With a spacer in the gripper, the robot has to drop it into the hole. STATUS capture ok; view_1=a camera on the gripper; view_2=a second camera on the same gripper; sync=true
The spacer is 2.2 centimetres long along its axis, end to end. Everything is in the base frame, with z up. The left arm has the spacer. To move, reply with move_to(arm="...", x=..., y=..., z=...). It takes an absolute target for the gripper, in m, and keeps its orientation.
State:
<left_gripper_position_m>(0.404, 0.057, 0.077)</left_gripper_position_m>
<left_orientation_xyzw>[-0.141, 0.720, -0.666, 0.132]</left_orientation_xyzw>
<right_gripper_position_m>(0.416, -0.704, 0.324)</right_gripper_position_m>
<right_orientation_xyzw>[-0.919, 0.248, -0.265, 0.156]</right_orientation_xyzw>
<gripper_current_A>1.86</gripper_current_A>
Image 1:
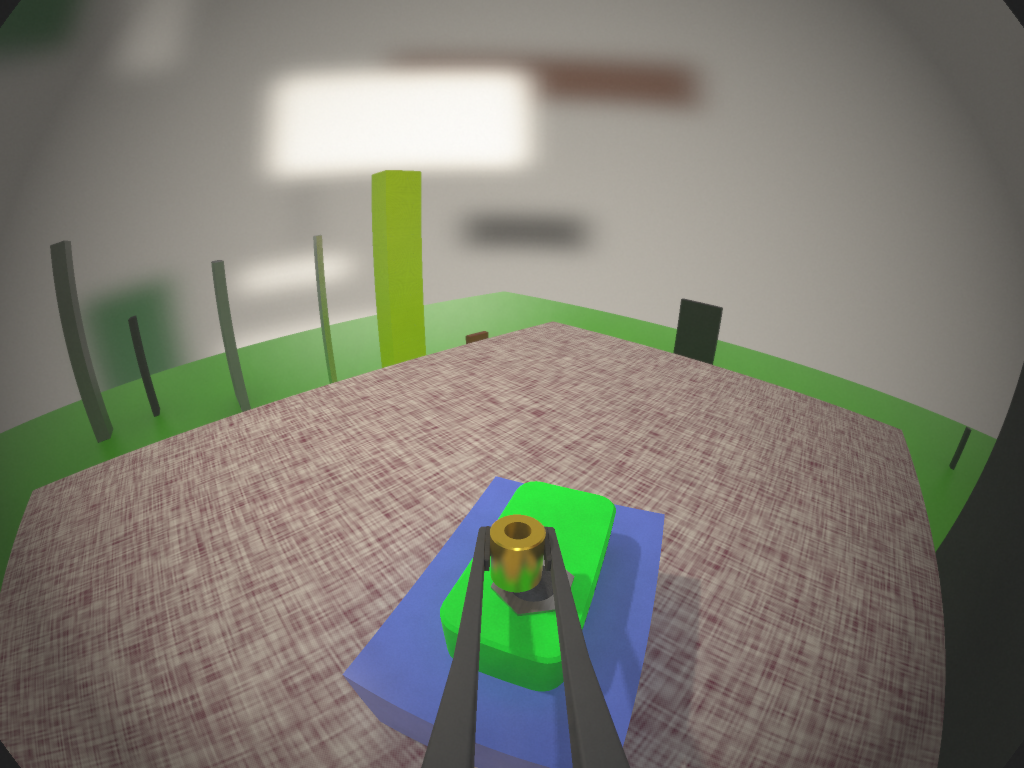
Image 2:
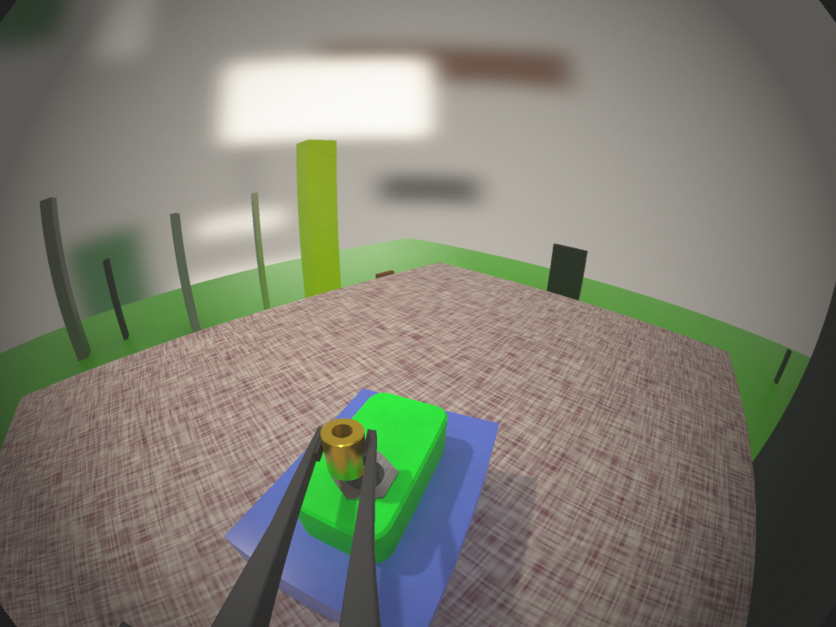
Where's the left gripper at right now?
(0.404, 0.057, 0.077)
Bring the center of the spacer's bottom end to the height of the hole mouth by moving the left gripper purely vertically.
move_to(arm="left", x=0.404, y=0.057, z=0.069)
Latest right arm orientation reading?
[-0.919, 0.248, -0.265, 0.156]
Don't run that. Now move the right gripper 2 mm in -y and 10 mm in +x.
move_to(arm="right", x=0.426, y=-0.706, z=0.324)
